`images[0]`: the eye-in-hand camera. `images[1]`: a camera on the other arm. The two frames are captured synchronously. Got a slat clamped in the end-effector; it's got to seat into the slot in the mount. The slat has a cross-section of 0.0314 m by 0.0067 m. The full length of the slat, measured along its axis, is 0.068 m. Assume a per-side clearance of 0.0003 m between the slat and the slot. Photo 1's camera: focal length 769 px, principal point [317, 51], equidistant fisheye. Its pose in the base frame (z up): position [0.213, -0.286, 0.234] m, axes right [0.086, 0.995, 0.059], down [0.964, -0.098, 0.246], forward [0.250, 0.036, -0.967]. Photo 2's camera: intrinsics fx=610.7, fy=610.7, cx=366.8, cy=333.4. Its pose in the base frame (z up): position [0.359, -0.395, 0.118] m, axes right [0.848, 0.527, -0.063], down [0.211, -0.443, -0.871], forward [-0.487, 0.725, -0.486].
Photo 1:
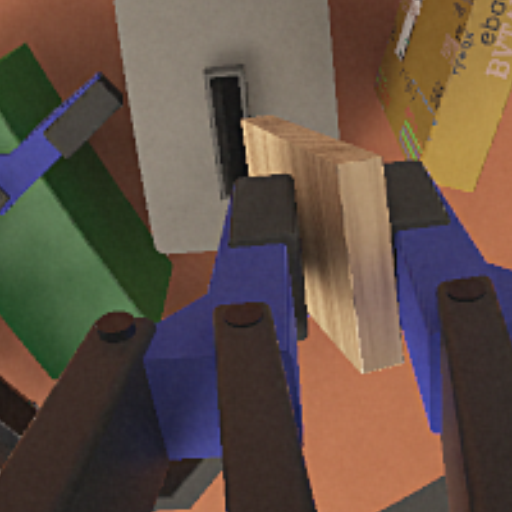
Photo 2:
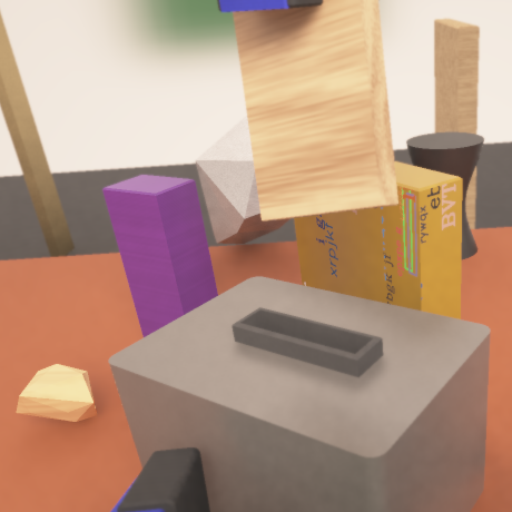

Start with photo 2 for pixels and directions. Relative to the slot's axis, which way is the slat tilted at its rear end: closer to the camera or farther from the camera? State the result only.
farther
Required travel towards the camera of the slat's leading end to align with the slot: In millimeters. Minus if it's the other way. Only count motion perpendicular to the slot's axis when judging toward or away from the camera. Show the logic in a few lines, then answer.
Photo 2: leading end at [326, 213], slot at [304, 330]
Photo 1: leading end at [265, 186], slot at [231, 137]
Let g be the gap along the axis, d the offset away from photo 2's camera, and s the offset to the right in photo 2
s ≈ 7.7 mm
In photo 2 it looks 23.9 mm out along the axis: 0.88 g + 0.47 d - 0.02 s = 23.9
In photo 1 it looks 9.9 mm out along the axis: 0.36 g - 0.74 d + 0.57 s = 9.9
Solving: g = 24.9 mm, d = 4.6 mm
=> 4.6
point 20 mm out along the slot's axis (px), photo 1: [227, 168]
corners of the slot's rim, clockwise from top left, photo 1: [209, 77], [238, 75], [253, 193], [225, 195]
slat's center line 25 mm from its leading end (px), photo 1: [294, 208]
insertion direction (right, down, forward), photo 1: [-0.06, -0.25, 0.97]
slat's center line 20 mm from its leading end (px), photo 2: [315, 114]
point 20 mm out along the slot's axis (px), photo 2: [293, 246]
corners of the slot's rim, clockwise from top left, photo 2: [239, 322], [260, 309], [373, 338], [355, 354]
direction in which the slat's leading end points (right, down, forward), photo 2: [0.11, 0.98, 0.18]
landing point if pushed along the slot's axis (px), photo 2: [337, 317]
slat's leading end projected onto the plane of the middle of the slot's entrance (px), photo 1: [265, 145]
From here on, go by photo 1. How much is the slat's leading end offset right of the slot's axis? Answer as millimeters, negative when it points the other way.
8.8
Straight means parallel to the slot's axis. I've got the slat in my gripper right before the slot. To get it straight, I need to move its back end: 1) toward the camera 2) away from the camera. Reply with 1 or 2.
2
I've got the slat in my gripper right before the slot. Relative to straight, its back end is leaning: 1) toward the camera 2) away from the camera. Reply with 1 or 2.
1
